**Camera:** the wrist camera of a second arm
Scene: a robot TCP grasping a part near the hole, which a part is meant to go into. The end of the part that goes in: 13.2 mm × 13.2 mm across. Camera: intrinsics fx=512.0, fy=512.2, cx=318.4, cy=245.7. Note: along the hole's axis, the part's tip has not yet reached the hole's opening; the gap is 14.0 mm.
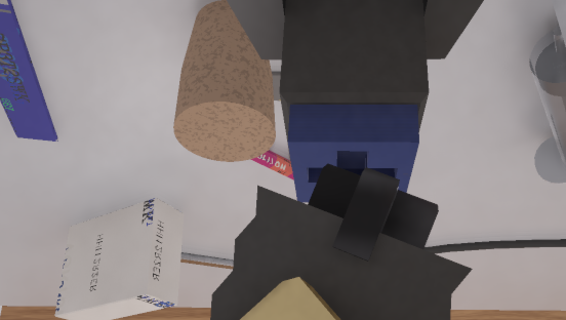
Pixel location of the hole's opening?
[351, 175]

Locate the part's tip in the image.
[381, 187]

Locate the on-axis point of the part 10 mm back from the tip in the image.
[347, 271]

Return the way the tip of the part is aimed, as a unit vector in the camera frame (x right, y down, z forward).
[0.38, -0.92, 0.06]

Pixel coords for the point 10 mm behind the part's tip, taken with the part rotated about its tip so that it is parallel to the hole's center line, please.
[383, 272]

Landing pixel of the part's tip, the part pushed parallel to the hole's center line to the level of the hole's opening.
[379, 85]

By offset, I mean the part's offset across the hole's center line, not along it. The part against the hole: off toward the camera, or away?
toward the camera

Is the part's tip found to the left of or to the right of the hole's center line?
right

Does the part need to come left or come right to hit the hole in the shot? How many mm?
Left, 4 mm

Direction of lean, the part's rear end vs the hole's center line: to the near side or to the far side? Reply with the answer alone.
far side

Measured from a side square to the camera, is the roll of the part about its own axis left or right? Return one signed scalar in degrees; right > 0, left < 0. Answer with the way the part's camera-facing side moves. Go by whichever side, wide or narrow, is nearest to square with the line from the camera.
-4
